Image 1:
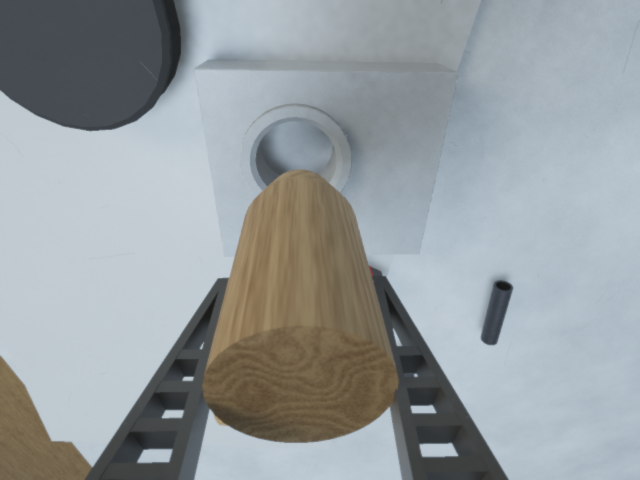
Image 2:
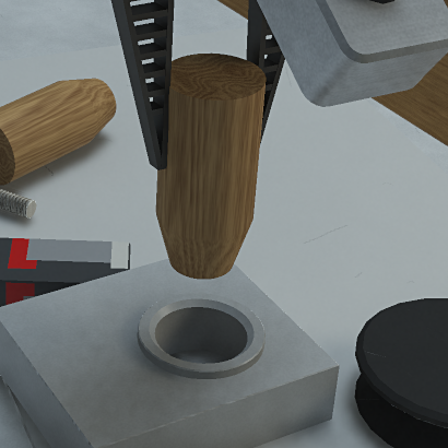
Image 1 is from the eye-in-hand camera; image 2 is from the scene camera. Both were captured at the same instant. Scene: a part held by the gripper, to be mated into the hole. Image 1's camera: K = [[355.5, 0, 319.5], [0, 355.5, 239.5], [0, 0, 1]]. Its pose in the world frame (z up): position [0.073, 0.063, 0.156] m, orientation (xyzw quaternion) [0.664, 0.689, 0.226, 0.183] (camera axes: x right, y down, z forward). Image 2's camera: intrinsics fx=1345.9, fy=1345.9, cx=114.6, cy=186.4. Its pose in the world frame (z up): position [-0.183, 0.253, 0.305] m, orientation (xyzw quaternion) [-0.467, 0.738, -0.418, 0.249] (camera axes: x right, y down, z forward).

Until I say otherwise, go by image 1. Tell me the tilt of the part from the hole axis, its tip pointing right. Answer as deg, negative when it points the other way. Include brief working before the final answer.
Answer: Tip at x=300, y=200
50 mm back along its center line: x=301, y=315
If it were straight, that would be at x=301, y=315
The difference has a component of 0.0 px left
At about 5.0 px/mm, that's 0.0 / 5.0 = 0.0 mm
Its rear end leans asin(0.0 / 50) = 0° that way
Final answer: 0
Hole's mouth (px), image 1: x=296, y=164
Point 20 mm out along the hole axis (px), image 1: x=296, y=186
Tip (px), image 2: x=201, y=260
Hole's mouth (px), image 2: x=201, y=330
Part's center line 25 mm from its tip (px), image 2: x=205, y=195
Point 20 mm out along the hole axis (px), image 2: x=204, y=281
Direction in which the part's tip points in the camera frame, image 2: [-0.02, 0.85, 0.53]
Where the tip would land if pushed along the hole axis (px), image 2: x=196, y=330
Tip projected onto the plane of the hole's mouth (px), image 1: x=300, y=165

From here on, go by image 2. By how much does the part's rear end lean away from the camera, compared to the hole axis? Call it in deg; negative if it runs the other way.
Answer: 0

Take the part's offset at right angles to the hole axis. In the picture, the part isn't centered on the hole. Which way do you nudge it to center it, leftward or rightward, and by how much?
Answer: Rightward, 1.6 mm

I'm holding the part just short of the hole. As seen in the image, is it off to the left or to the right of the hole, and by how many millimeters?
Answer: To the left, 1.6 mm
